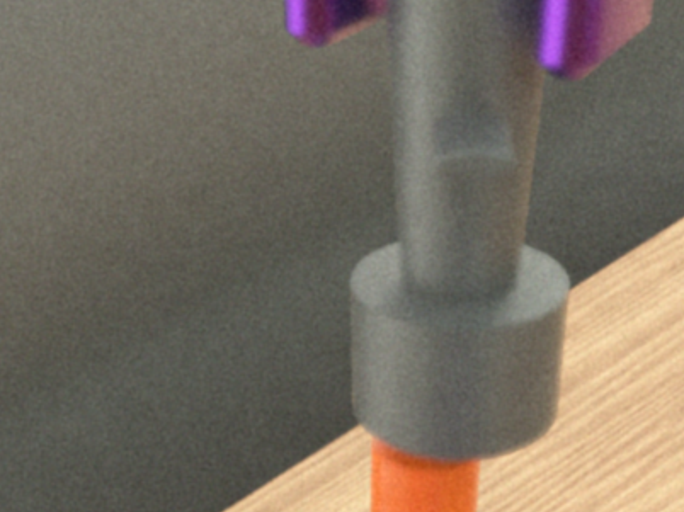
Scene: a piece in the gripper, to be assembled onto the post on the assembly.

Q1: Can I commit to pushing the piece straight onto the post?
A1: Not yet. Move the piece 1.7 mm to the left and 0.7 mm away from the viewer. Then slide it straight on.
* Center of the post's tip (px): [426, 441]
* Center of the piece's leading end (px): [455, 407]
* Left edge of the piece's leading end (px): [354, 404]
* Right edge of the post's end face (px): [481, 444]
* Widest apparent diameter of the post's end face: 109 px
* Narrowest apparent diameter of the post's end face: 56 px
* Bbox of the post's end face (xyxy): [372, 414, 481, 471]
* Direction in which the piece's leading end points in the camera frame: [0.01, 0.82, 0.57]
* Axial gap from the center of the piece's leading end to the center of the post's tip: 3.1 mm
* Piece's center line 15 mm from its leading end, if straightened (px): [468, 180]
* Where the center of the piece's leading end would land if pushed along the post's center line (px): [452, 448]
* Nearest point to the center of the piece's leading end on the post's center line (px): [428, 401]
